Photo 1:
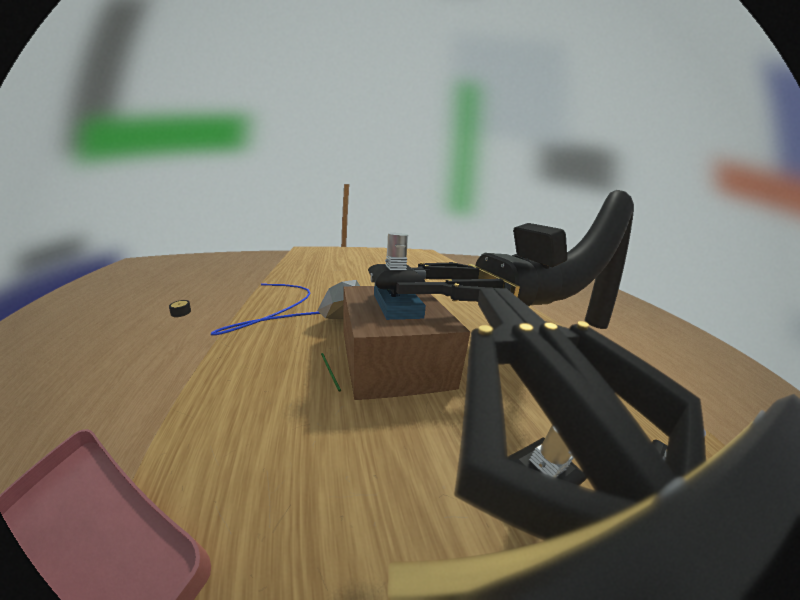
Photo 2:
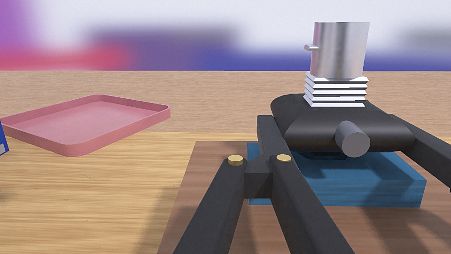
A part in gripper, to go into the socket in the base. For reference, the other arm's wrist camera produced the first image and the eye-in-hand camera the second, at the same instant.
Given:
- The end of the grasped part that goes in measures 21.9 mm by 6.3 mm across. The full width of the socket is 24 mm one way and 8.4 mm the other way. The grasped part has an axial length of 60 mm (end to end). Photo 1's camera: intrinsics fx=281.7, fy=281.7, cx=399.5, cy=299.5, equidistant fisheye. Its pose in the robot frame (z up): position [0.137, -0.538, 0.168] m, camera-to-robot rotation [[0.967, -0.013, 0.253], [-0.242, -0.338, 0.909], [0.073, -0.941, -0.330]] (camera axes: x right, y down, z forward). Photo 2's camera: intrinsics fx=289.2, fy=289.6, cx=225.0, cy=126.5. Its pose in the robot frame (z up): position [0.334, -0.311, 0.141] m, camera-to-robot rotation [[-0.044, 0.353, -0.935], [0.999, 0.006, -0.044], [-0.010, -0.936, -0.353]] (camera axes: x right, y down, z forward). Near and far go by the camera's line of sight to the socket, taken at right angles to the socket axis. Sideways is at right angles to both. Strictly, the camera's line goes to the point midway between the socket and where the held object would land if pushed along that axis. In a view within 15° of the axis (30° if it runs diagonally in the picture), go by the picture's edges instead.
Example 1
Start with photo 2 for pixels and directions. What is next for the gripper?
It's lined up and straight, so slide it straight in.
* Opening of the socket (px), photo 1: (393, 293)
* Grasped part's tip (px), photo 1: (394, 292)
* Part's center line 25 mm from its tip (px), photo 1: (395, 268)
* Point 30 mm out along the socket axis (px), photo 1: (395, 264)
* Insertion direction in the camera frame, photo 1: [-0.07, 0.94, 0.33]
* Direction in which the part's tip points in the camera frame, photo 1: [-0.07, 0.94, 0.33]
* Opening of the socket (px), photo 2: (324, 155)
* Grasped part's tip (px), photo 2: (325, 154)
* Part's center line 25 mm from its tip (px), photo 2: (331, 104)
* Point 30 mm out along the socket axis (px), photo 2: (332, 95)
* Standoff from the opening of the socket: 0.7 mm
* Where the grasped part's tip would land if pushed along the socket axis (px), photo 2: (325, 155)
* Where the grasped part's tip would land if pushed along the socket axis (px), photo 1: (393, 292)
